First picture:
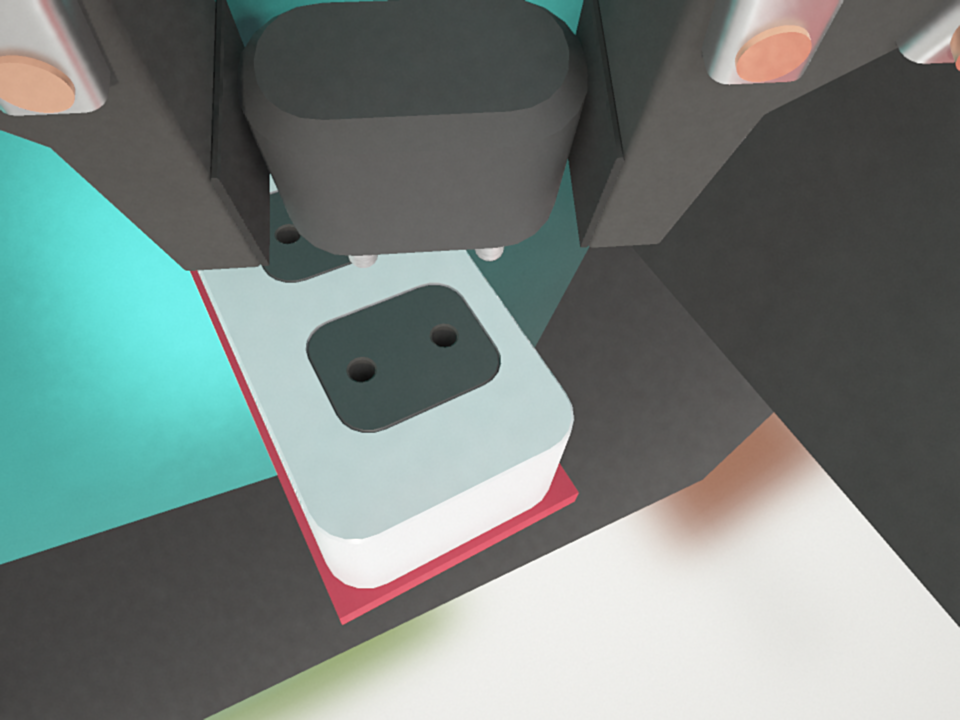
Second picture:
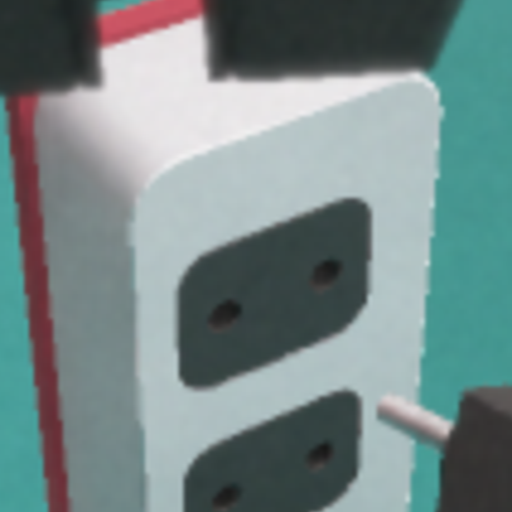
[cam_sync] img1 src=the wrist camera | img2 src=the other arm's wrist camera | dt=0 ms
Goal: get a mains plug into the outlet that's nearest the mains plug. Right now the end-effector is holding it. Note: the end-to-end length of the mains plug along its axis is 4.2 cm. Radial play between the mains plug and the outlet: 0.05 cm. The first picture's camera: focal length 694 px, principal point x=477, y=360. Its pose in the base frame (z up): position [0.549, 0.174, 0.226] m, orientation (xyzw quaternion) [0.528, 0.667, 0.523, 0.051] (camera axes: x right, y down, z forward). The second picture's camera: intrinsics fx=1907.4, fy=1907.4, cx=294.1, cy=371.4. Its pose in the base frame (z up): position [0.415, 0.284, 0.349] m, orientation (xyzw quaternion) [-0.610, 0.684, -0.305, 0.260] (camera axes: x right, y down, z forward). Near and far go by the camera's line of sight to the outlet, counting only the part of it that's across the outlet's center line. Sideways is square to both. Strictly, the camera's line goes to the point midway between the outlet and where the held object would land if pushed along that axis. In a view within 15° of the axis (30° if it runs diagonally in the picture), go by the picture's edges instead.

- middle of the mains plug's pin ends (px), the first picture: x=426, y=252
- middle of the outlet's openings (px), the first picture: x=403, y=352
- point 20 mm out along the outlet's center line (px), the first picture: x=401, y=292
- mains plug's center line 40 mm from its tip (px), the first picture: x=414, y=71
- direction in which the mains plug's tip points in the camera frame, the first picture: [-0.04, 0.29, 0.96]
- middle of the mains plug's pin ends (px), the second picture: x=432, y=402
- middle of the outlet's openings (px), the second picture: x=276, y=295
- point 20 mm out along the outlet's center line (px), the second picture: x=346, y=368
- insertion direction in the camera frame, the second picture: [-0.54, -0.58, 0.61]
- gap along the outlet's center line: 41.4 mm
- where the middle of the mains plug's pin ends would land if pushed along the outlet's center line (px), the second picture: x=276, y=245
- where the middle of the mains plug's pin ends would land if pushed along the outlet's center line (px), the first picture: x=426, y=389
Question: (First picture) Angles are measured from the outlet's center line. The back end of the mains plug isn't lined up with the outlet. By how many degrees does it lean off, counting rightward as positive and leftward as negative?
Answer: -2.3°
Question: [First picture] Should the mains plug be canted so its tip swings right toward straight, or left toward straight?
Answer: Left
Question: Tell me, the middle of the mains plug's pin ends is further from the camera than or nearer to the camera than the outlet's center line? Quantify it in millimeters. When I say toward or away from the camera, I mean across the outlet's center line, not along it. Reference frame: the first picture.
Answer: nearer, 9.2 mm
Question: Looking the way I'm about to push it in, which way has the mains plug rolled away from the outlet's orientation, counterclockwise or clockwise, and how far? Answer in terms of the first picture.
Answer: Clockwise, 23.5°.
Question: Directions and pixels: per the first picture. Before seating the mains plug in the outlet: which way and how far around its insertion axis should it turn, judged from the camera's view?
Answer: counterclockwise 23.5°
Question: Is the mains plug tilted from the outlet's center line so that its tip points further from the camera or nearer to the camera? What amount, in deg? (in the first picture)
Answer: further, 15.7°
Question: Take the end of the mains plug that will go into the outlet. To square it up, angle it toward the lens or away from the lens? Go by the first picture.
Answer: Toward the lens
